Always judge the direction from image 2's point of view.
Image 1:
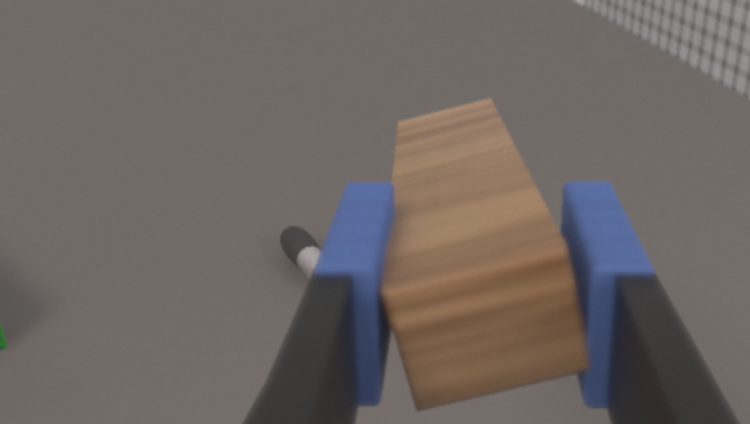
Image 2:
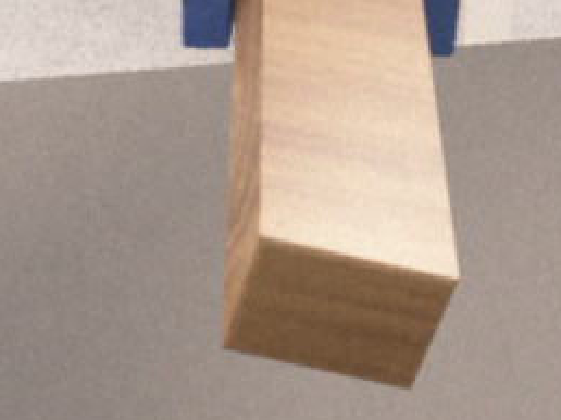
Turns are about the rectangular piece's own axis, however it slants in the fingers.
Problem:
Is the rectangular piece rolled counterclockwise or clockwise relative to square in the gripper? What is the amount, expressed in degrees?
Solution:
14 degrees clockwise
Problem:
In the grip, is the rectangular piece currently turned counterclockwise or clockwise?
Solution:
clockwise
